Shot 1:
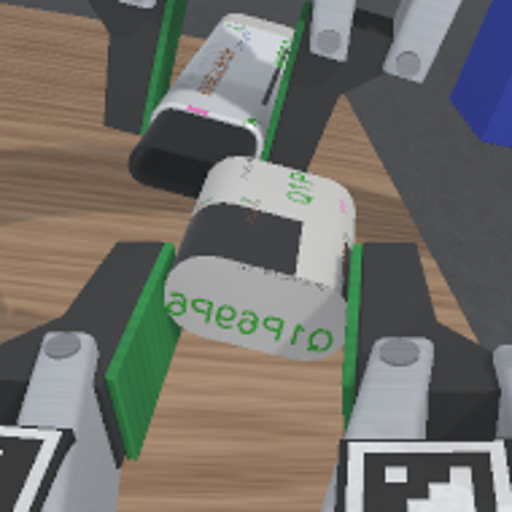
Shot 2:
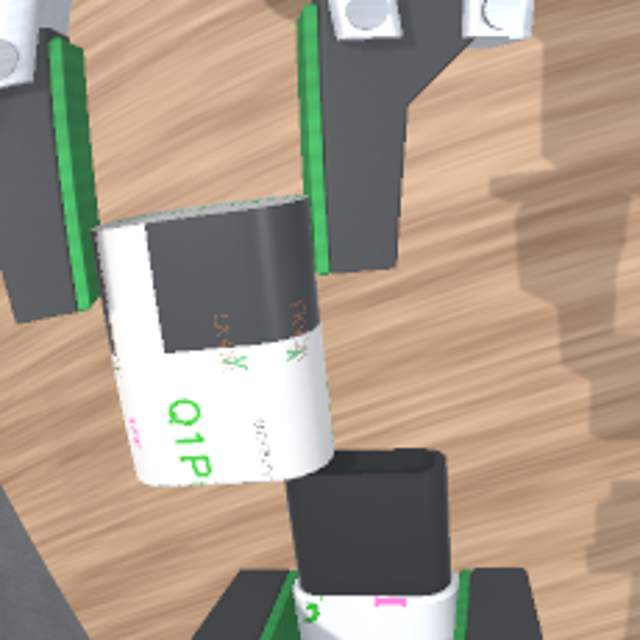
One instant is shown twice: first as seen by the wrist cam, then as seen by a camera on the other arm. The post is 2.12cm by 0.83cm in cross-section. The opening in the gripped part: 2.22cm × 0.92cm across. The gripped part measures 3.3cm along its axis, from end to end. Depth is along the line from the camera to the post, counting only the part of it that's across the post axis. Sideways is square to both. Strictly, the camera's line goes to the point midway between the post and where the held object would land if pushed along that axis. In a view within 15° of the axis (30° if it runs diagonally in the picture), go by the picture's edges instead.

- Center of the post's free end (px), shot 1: (185, 175)
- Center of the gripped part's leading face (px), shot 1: (279, 202)
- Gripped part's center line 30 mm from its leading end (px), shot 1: (259, 298)
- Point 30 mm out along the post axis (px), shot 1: (140, 264)
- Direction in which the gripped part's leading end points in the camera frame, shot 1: [-0.02, -0.50, 0.87]
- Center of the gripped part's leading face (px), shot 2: (234, 461)
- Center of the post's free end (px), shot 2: (364, 461)
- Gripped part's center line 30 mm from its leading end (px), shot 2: (199, 235)
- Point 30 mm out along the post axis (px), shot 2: (347, 226)
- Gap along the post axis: 0.5 mm
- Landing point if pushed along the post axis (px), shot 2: (234, 465)
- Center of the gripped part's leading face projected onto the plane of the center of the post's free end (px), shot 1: (279, 201)
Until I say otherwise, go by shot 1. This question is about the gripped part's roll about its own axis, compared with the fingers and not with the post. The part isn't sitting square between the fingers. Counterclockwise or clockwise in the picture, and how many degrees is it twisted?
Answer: Clockwise, 18°
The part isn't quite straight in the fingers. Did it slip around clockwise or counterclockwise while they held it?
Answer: It slipped around clockwise, 18 degrees.
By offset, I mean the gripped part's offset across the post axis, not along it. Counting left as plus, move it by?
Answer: 17.4 mm
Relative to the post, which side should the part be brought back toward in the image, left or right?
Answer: Left
